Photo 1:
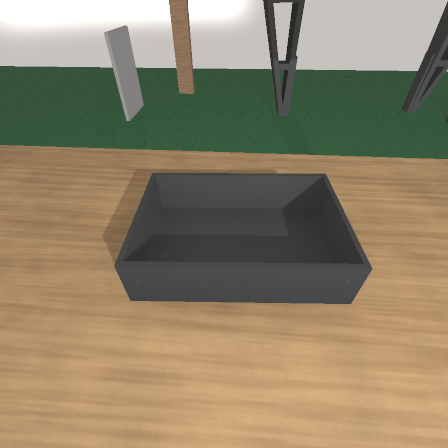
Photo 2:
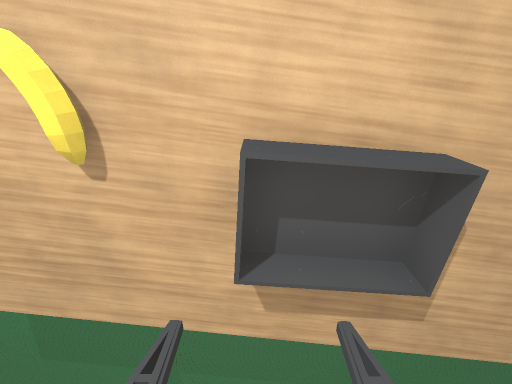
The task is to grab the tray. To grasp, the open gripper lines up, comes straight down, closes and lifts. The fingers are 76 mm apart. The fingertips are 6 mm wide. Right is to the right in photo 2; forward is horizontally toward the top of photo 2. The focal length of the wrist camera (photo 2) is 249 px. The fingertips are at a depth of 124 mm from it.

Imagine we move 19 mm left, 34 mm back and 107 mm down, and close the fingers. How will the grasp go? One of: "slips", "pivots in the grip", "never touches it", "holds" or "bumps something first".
holds

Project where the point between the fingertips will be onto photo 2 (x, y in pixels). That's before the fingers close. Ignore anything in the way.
(239, 250)
